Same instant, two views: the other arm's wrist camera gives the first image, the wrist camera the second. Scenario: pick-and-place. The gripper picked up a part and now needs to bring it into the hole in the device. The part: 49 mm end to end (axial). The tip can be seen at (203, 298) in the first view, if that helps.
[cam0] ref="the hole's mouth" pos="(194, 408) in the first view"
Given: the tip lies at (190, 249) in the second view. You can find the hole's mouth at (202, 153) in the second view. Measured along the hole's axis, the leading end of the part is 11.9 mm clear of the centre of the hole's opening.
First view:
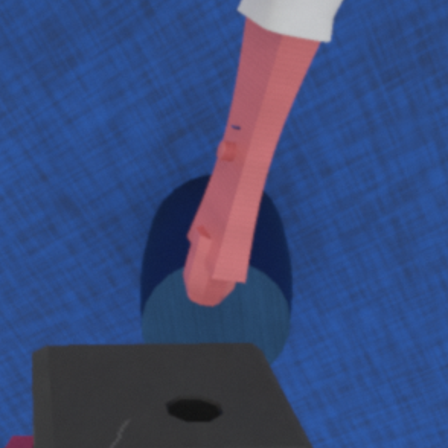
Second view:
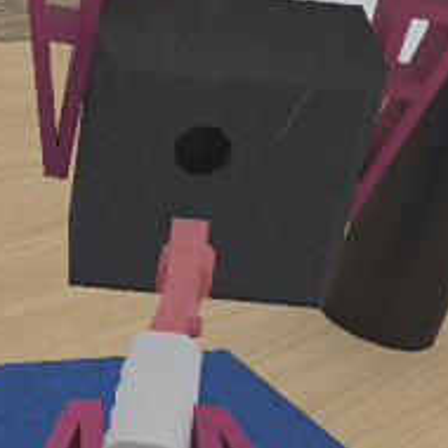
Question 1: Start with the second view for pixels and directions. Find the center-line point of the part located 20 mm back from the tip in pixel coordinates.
(172, 335)
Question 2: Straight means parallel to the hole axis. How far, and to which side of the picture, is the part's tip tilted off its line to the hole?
8° to the right
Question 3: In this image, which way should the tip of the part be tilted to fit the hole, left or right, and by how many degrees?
Left, 8 degrees
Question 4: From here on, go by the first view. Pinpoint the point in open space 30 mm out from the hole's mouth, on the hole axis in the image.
(218, 159)
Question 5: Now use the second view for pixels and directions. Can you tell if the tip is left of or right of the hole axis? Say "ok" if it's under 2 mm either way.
Left
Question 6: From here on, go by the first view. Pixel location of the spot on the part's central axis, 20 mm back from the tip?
(251, 132)
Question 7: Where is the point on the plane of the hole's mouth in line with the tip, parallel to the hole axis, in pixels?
(195, 384)
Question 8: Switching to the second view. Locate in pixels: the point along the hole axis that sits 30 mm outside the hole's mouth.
(223, 288)
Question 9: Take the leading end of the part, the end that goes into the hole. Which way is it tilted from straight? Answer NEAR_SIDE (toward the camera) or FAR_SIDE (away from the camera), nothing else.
FAR_SIDE
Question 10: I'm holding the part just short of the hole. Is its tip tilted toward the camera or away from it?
Away from the camera.
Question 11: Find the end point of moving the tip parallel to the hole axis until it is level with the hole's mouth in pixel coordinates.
(183, 199)
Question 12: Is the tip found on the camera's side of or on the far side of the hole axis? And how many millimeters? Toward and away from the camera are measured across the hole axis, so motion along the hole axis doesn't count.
5.8 mm to the far side
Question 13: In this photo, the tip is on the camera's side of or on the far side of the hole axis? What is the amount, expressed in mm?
5.8 mm to the far side
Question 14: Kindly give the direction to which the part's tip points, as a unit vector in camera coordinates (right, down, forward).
[0.18, -0.57, 0.80]
